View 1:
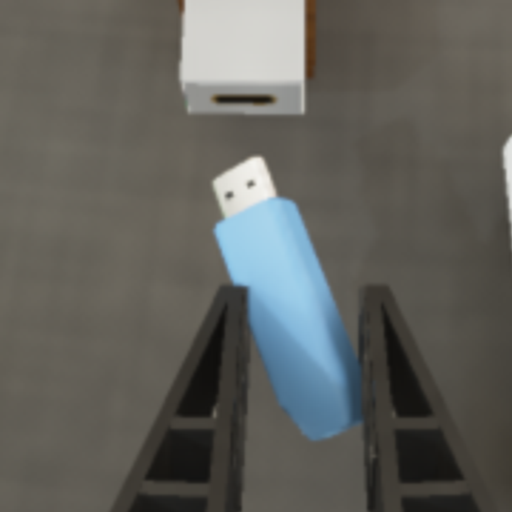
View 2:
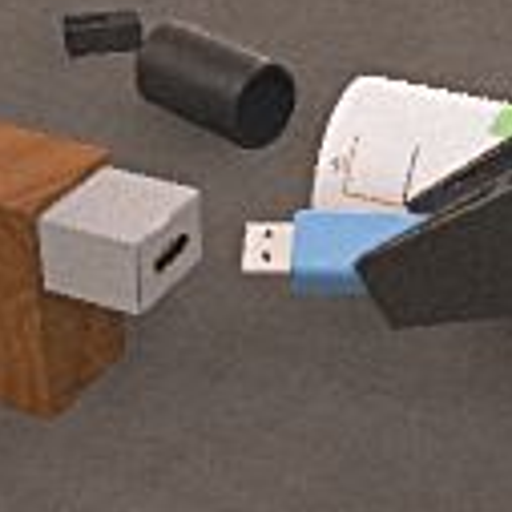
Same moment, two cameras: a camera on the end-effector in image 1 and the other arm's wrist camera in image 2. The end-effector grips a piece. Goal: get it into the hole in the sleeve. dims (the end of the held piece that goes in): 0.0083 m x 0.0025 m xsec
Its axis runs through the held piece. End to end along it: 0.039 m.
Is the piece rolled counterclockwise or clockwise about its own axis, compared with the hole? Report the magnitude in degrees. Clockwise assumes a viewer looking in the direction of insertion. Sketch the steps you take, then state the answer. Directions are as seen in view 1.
Across its tip, its midline runs from (213, 182) to (260, 156)
Matched to the hole, that would run from (208, 179) to (264, 160)
So it's rolled about 29° counterclockwise
So: counterclockwise, 29°

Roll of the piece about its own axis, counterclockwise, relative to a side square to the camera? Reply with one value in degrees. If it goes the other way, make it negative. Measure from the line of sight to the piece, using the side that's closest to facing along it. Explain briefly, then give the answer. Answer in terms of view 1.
Across its tip, its midline runs from (213, 182) to (260, 156)
Square to the camera, that would run from (209, 179) to (264, 159)
So it's rolled about 25° counterclockwise
So: 25

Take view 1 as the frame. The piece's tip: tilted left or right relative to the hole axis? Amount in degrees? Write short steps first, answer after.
Tip at (236, 169)
30 mm back along its center line: (313, 370)
If it were straight, that would be at (231, 384)
The difference has a component of 81.5 px right
At about 7.79 px/mm, that's 81.5 / 7.79 = 10.5 mm
Its tail end leans asin(10.5 / 30) = 20° that way, so its tip points left
So: left, 20°

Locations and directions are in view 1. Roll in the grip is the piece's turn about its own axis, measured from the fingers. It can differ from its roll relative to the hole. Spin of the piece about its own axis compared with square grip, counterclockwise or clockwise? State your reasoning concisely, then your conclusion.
Across its tip, its midline runs from (213, 182) to (260, 156)
Square in the fingers, that would run from (208, 179) to (264, 160)
So it's rolled about 29° counterclockwise
So: counterclockwise

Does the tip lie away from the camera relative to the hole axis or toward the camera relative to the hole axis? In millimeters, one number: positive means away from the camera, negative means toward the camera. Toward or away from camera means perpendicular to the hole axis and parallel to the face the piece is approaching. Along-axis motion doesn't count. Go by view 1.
-4.1

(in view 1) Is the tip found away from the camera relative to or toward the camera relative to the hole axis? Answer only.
toward

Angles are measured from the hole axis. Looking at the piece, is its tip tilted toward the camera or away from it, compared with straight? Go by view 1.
away

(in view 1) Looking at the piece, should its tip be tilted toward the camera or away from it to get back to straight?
toward

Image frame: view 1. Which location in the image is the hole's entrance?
(244, 99)

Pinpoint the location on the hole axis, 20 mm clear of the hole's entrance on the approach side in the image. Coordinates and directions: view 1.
(240, 230)

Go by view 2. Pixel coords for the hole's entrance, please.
(171, 252)

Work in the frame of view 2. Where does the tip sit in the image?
(244, 249)

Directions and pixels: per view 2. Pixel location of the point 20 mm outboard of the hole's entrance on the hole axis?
(294, 285)

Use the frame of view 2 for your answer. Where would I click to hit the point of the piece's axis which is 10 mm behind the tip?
(315, 252)

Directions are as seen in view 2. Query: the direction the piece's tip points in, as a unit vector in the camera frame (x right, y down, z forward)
[-1.00, -0.04, 0.05]

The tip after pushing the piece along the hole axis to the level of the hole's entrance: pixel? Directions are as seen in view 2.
(168, 229)

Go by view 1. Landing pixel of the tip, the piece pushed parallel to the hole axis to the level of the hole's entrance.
(239, 88)
